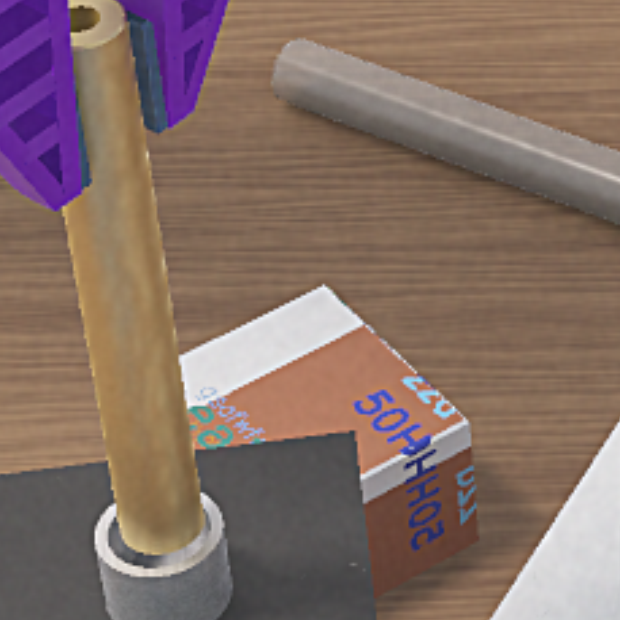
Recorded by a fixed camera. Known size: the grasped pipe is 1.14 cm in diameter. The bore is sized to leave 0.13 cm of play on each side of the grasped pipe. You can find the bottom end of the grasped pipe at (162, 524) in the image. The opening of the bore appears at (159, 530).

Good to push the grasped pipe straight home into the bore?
Yes. It's lined up and straight, so push it straight in.

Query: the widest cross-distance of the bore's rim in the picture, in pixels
105 px

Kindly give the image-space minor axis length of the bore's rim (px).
72 px

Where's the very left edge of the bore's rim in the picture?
(107, 540)

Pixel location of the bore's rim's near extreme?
(165, 566)

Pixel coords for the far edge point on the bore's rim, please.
(153, 495)

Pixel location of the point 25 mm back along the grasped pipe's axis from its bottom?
(140, 392)

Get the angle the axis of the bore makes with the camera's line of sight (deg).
45 degrees

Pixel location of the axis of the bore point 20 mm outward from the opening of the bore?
(141, 426)

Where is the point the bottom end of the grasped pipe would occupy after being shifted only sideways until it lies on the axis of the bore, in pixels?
(157, 520)

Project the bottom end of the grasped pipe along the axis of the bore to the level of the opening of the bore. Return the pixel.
(164, 534)
